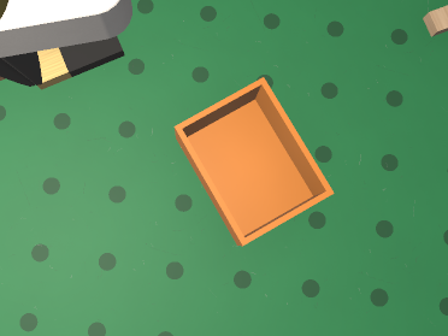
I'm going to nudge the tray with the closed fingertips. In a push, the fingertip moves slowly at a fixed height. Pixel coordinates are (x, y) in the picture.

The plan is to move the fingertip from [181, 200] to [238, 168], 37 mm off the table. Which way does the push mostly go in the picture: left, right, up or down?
right

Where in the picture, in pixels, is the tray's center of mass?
[249, 165]

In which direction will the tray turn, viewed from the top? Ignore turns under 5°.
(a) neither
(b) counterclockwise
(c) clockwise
a
